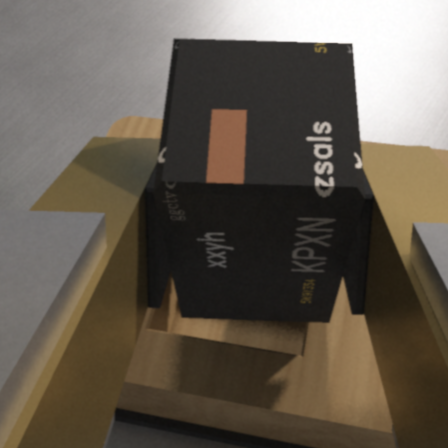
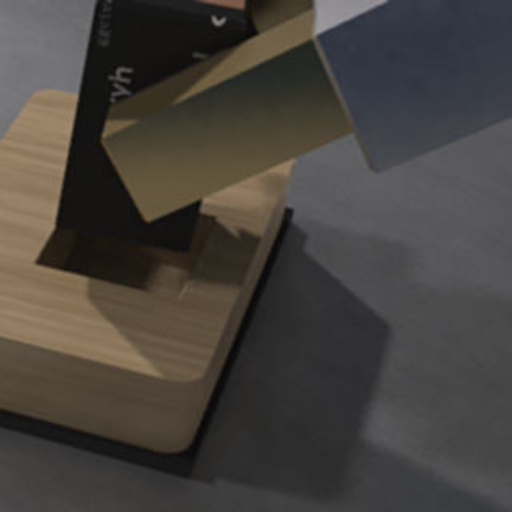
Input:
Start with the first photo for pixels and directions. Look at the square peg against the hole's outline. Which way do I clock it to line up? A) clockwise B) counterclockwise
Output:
A
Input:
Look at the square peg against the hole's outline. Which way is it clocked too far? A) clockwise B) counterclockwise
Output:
B
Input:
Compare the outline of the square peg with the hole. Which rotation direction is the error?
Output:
Counterclockwise
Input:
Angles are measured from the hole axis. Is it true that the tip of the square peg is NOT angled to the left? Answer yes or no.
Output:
no
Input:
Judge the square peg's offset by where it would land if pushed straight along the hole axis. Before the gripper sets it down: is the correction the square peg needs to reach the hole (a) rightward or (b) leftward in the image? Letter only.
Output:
b
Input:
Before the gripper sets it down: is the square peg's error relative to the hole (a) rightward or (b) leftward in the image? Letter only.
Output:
a
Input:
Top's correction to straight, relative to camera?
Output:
5° away from the camera.
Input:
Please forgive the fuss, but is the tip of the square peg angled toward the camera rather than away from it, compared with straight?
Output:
No
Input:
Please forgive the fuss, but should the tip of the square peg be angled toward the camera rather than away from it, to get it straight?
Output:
Yes
